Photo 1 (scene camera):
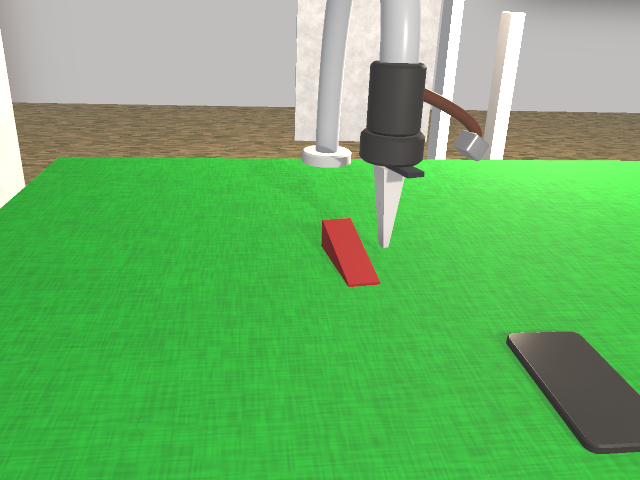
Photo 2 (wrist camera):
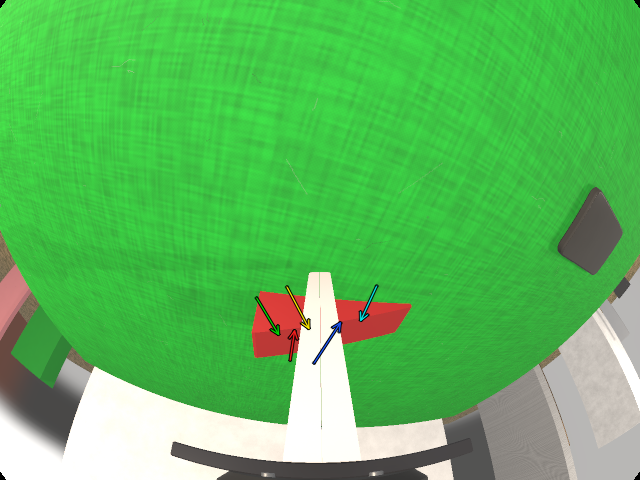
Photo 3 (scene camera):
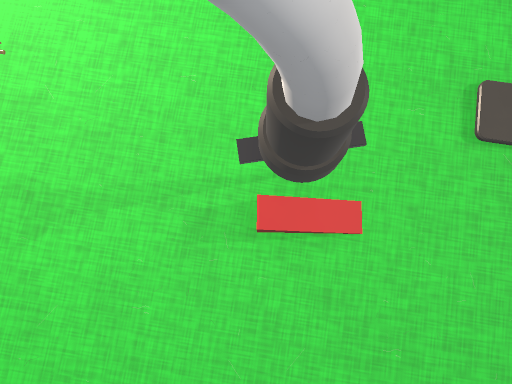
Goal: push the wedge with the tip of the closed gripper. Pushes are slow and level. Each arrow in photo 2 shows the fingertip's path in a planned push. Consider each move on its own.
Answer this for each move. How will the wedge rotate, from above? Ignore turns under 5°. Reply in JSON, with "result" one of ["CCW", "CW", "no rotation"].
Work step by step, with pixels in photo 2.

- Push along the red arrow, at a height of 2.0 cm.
Center of mass: (314, 325)
Path: (290, 360) to (294, 330)
Looking along the push, its line passes 1.4 cm left of the center of mass.
Pushing on the left turns it clockwise.
Answer: {"result": "CW"}

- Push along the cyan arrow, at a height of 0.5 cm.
Center of mass: (314, 325)
Path: (376, 285) to (360, 320)
Looking along the push, its line passes 3.5 cm left of the center of mass.
Pushing on the left turns it clockwise.
Answer: {"result": "CW"}
